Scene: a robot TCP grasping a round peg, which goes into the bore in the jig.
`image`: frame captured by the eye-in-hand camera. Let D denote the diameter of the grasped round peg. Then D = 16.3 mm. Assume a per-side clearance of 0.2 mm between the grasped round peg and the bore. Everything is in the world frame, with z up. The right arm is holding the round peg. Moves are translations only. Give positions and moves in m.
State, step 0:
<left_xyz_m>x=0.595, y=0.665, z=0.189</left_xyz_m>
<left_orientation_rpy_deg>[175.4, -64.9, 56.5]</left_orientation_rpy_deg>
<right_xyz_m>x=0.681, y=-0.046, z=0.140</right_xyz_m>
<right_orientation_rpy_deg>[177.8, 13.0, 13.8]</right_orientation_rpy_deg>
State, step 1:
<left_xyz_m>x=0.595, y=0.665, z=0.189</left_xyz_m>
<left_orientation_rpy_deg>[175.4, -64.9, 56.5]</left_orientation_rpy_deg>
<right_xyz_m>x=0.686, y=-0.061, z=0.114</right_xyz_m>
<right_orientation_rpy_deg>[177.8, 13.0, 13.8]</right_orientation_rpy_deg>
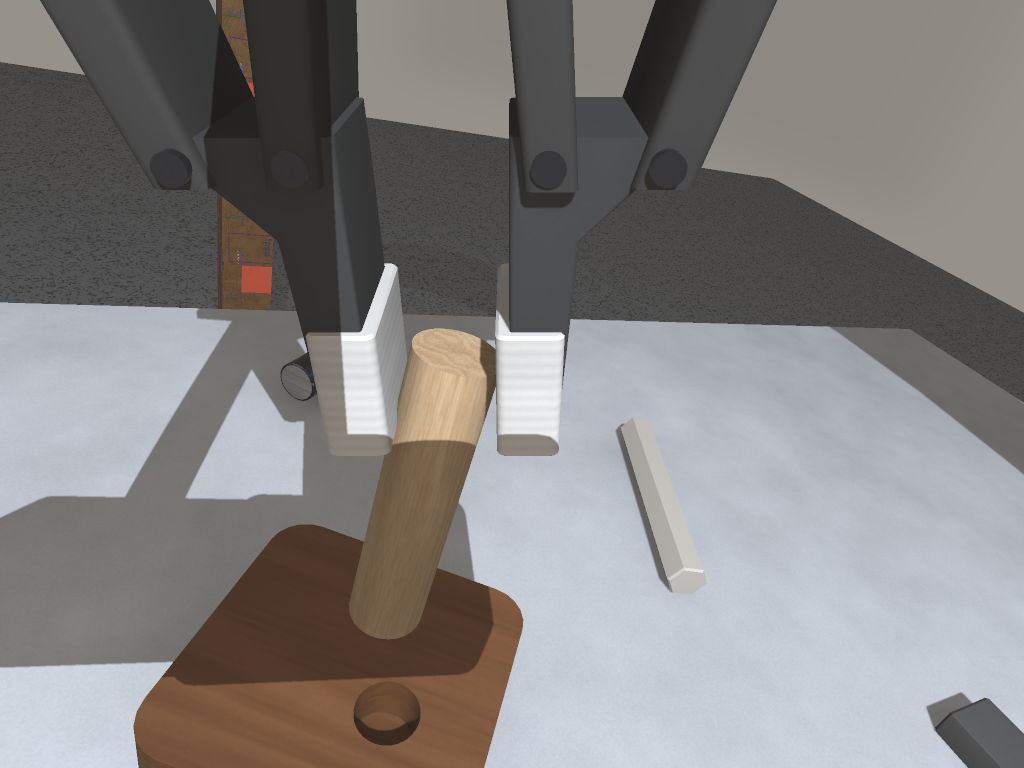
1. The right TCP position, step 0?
x=0.681, y=-0.046, z=0.140
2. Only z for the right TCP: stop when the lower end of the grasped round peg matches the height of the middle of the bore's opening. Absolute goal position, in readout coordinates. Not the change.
x=0.686, y=-0.061, z=0.079
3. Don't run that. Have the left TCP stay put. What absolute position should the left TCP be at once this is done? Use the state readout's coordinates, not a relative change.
x=0.595, y=0.665, z=0.189
